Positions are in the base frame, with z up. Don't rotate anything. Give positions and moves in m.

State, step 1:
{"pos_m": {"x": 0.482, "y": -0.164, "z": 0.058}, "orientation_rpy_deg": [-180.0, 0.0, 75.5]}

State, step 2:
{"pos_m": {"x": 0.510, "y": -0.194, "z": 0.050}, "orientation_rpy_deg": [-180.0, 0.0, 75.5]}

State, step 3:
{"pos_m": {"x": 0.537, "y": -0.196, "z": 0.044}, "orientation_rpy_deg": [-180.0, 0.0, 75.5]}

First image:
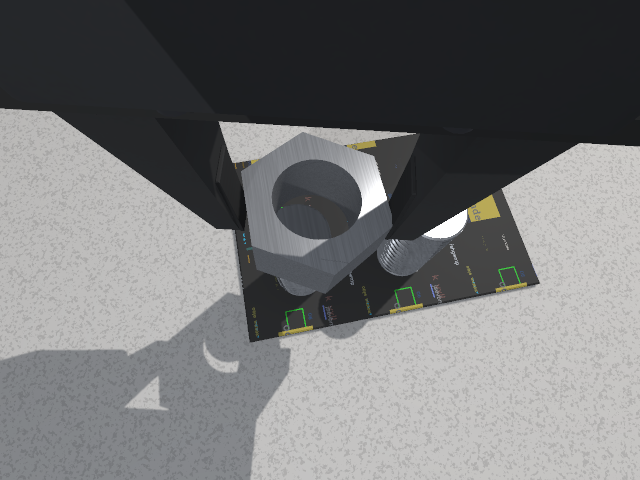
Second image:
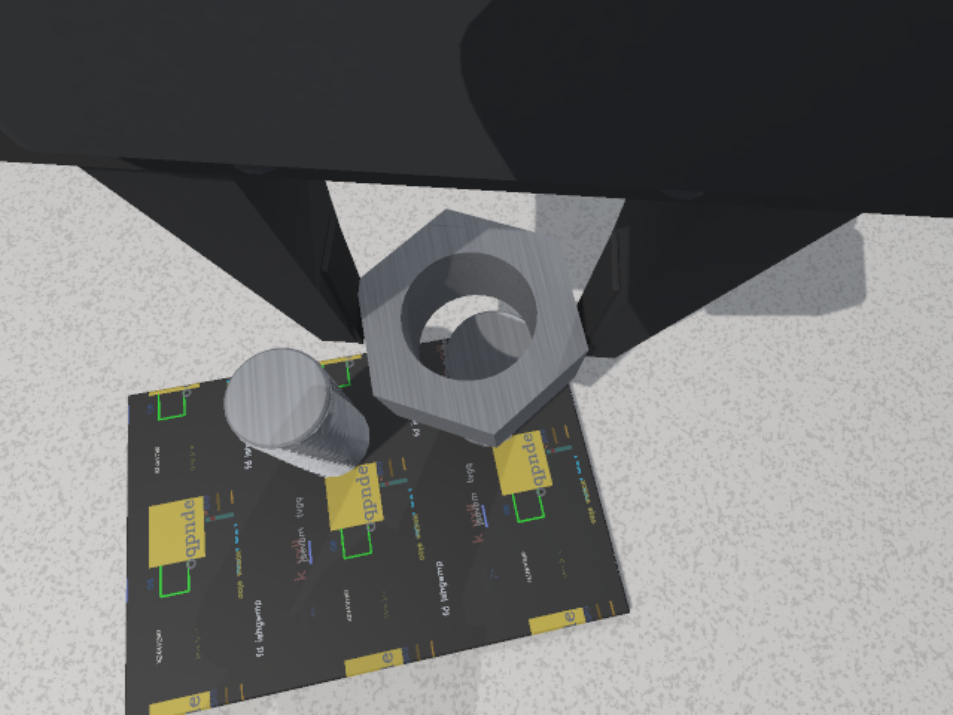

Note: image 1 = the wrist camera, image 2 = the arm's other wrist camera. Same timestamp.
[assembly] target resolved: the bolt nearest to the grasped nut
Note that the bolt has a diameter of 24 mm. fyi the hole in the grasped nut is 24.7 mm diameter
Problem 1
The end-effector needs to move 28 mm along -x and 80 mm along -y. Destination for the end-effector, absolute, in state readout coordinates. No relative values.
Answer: {"x": 0.509, "y": -0.276, "z": 0.044}

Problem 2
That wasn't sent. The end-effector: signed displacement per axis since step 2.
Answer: {"x": 0.027, "y": -0.002, "z": -0.006}
